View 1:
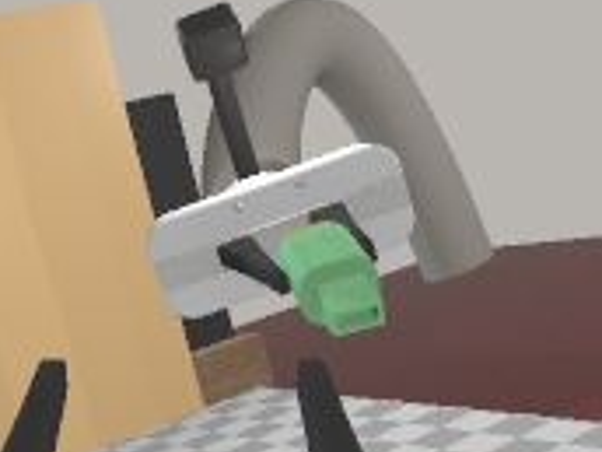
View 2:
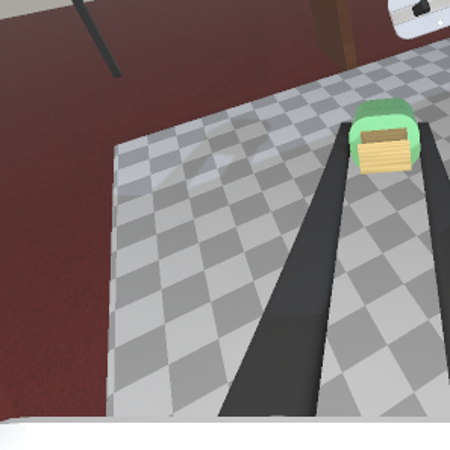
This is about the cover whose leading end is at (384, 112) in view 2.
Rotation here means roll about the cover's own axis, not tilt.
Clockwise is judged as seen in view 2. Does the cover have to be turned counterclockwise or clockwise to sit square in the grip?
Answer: clockwise
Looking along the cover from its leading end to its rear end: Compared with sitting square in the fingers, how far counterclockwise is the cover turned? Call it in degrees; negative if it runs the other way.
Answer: -5
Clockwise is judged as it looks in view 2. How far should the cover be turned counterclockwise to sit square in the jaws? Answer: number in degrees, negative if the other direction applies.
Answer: -5
